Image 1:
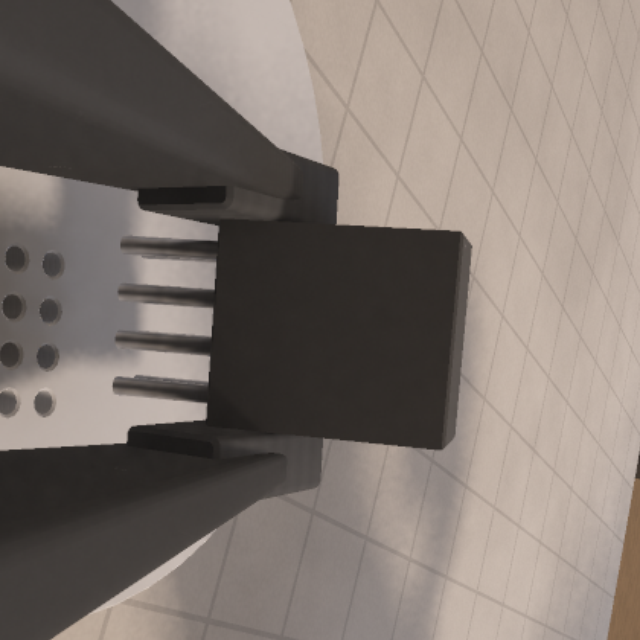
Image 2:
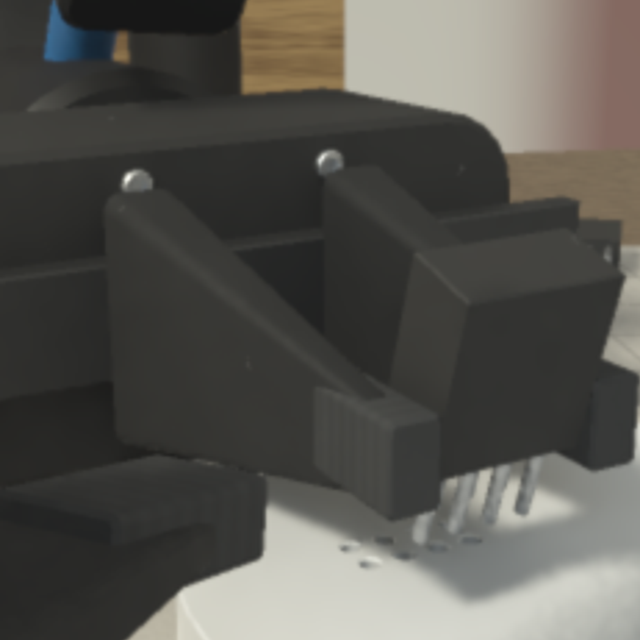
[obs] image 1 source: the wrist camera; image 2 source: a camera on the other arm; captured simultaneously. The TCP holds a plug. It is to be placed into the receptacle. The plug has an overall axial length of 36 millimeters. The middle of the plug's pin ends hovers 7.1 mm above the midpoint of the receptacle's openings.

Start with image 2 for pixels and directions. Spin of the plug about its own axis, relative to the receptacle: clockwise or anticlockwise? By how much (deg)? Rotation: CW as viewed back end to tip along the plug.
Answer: Anticlockwise, 2°

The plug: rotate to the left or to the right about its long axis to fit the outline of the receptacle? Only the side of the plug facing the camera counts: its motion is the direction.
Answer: Left

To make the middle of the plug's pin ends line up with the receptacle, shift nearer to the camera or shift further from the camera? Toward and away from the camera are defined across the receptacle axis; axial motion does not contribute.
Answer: Further

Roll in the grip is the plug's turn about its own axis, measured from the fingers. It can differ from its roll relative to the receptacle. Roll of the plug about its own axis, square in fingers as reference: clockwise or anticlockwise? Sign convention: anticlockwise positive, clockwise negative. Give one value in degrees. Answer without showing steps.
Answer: 0

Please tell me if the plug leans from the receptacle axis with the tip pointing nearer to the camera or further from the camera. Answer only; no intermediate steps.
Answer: Further

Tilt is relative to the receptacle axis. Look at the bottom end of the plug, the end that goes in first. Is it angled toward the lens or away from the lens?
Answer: away
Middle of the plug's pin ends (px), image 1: (130, 316)
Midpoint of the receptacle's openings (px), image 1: (31, 332)
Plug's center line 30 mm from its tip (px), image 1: (396, 337)
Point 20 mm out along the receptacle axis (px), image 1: (174, 343)
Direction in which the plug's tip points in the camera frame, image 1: [-0.97, -0.09, 0.22]
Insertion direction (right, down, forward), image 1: [-0.86, -0.10, 0.51]
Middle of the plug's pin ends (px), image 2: (460, 511)
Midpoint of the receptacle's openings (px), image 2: (410, 542)
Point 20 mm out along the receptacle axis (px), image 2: (412, 399)
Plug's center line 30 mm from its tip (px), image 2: (509, 311)
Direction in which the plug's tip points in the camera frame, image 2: [-0.11, 0.83, 0.54]
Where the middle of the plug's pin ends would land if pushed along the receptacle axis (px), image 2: (459, 562)
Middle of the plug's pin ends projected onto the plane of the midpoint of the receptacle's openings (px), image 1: (84, 313)
